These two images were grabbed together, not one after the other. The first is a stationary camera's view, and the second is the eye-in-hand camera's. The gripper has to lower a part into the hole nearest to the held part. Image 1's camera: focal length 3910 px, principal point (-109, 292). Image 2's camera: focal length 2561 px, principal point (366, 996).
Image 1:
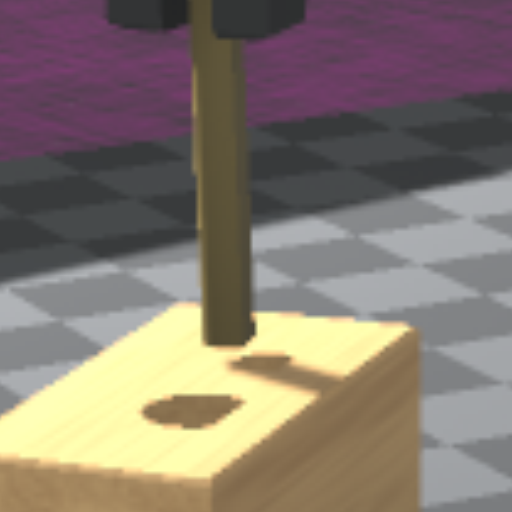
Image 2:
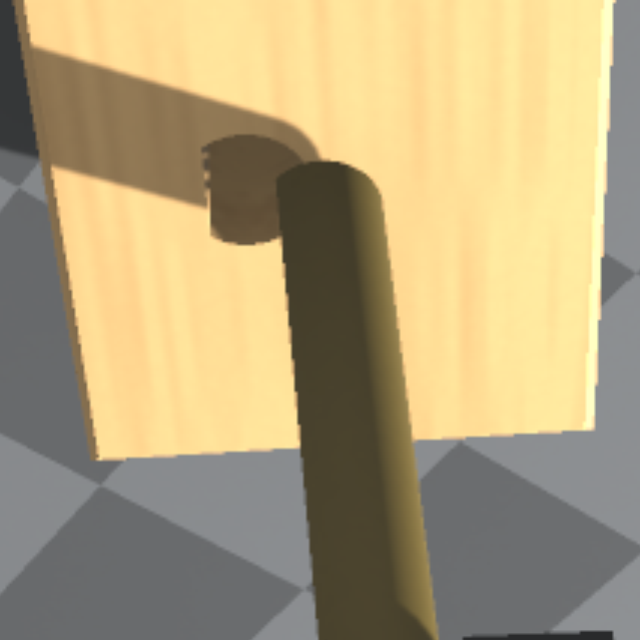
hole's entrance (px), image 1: (266, 362)
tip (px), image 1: (232, 340)
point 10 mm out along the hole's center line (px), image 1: (264, 282)
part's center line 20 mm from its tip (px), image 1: (226, 178)
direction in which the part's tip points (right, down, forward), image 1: [0.06, 0.97, 0.23]
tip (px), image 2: (321, 211)
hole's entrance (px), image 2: (246, 190)
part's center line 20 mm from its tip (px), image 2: (347, 459)
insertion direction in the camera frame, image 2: [-0.05, -0.81, 0.58]
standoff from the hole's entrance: 0.23 cm
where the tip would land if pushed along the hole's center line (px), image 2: (319, 187)
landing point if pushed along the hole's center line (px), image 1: (233, 358)
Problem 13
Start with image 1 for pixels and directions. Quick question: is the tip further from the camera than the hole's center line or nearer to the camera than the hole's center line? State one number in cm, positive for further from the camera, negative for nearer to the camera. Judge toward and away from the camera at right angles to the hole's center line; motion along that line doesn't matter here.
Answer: 0.17
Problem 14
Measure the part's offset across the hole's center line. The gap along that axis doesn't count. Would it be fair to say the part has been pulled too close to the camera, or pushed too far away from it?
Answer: pushed
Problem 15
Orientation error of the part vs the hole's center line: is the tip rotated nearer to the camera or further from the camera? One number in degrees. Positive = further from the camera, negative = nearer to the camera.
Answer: -2
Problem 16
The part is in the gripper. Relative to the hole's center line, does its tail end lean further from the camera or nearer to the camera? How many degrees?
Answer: 2° further
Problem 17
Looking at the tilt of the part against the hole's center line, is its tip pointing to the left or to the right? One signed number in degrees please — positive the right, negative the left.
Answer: 1
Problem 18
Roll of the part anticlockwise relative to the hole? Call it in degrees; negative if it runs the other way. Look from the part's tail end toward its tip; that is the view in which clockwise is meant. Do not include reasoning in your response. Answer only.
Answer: 9
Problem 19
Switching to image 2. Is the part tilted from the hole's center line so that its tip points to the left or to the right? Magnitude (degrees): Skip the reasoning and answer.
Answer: 2° left
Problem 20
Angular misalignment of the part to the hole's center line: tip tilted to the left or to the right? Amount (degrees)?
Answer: 2° left
